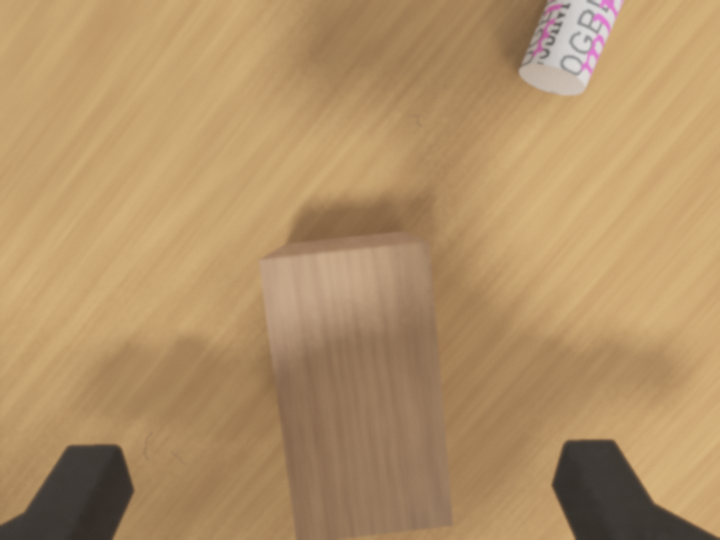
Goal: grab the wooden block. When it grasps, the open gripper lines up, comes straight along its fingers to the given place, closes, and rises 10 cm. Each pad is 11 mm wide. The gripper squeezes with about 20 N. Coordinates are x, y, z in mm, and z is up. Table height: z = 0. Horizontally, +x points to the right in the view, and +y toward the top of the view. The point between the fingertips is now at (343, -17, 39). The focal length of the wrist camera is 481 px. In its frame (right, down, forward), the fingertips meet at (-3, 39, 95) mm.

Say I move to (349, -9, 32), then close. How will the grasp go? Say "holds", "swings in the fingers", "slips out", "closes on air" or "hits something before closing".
holds
